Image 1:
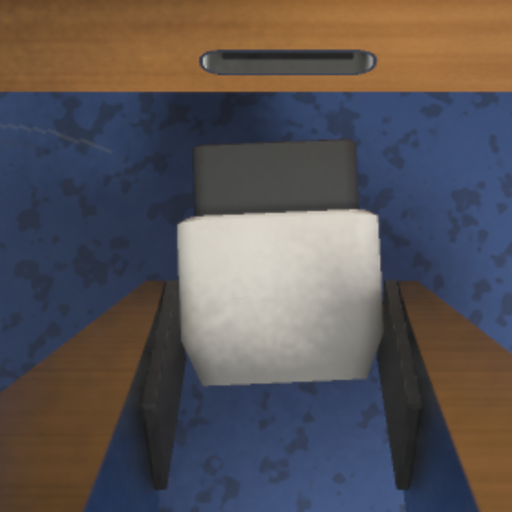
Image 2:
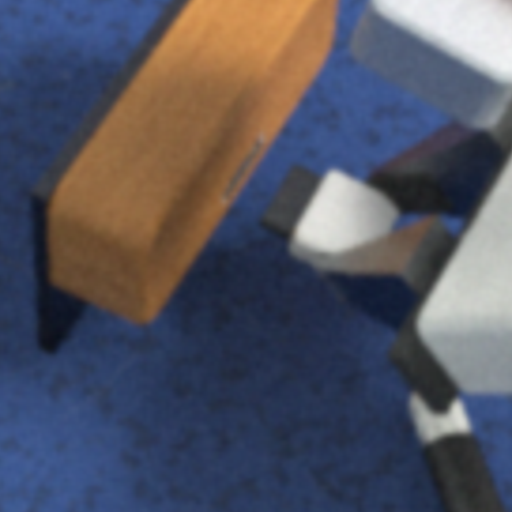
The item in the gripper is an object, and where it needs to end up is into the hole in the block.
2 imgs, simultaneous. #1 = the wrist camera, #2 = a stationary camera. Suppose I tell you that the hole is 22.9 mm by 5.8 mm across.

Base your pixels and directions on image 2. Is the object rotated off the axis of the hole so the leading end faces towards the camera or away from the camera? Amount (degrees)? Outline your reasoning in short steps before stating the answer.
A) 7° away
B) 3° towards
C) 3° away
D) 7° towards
If it were straight, the object would be seen about 77° from end-on
It's seen about 84° from end-on
Its rear end leans 84 - 77 = 7° away from the camera, so its leading end points towards the camera
Answer: D
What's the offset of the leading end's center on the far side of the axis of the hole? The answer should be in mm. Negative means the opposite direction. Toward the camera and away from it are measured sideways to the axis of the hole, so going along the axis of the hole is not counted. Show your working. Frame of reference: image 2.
Image 2: leading end at [276, 194], hole at [243, 167]
Image 1: leading end at [274, 146], hole at [288, 62]
Let g be the gap along the axis, d the offset away from image 2's camera, and s the offset downward in image 2
s ≈ 2.8 mm
In image 2 it looks 11.0 mm out along the axis: 0.97 g + 0.24 d = 11.0
In image 1 it looks -1.9 mm across the axis (right is positive): 0.53 d - 0.85 s = -1.9
Solving: g = 11.1 mm, d = 0.9 mm
Answer: 0.9
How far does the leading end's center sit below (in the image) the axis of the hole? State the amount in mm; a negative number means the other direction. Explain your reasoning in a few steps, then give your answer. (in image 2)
Leading end at [276, 194], hole at [243, 167]
Gap along the axis ≈ 11.1 mm
Pushed straight in, it lands at [240, 177]
Its miss has a component of 10.2 px down in the image
Scale that way ≈ 3.67 px/mm
Offset = 10.2 / 3.67 = 2.8 mm
Answer: 2.8
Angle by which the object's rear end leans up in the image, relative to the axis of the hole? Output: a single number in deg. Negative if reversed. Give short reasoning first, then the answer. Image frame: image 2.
Leading end at [276, 194]
20 mm back along its center line: [343, 226]
If it were straight, that would be at [342, 224]
The difference has a component of 1.5 px down in the image
At about 3.72 px/mm, that's 1.5 / 3.72 = 0.4 mm
Its rear end leans asin(0.4 / 20) = 1° that way, so its leading end points up in the image
Answer: -1
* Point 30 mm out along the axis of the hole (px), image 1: [288, 280]
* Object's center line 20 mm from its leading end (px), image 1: [280, 294]
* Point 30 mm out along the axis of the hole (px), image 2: [342, 213]
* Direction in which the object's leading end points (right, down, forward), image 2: [-0.87, -0.43, 0.22]
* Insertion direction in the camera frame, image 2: [-0.85, -0.40, 0.33]
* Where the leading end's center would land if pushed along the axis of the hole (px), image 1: [274, 70]
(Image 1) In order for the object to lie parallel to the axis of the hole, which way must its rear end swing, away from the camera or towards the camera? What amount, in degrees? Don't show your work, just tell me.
Towards, 6°
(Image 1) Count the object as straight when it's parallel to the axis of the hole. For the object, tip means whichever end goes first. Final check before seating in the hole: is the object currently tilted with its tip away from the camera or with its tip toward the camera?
It is tilted with its tip 6° toward the camera.
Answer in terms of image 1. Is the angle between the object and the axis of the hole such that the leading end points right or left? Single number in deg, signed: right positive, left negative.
-3
